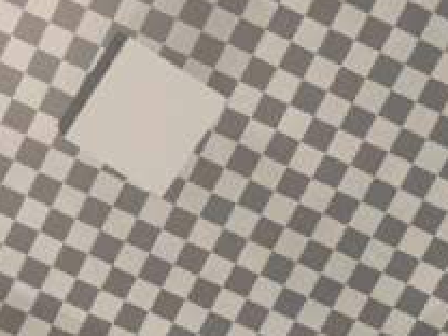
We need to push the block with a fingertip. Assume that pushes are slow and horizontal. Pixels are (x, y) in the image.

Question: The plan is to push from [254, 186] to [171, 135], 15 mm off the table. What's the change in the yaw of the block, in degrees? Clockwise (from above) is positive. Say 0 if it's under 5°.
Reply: 0
